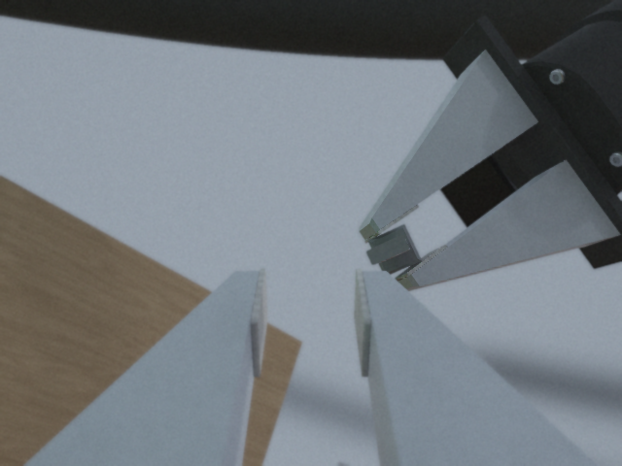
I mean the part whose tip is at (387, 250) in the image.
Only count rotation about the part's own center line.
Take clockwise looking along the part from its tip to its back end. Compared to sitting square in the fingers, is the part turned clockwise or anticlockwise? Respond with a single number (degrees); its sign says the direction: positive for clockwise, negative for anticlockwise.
10
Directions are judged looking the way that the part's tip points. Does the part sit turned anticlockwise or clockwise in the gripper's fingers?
Anticlockwise
